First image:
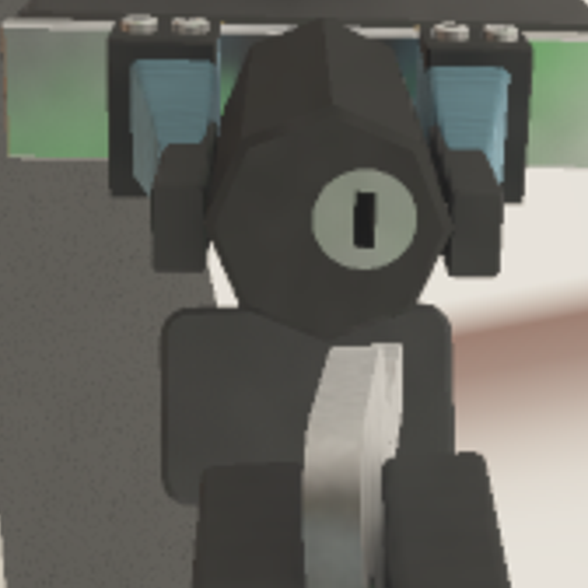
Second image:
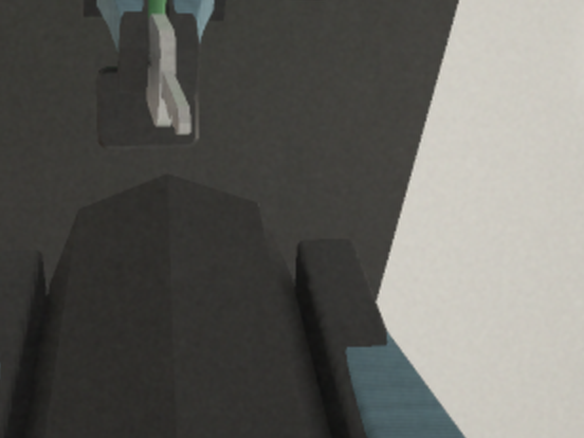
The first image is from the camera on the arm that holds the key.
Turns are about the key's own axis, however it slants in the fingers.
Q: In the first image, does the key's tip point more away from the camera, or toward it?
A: Away

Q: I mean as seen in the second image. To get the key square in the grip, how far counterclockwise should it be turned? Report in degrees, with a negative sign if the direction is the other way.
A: 0
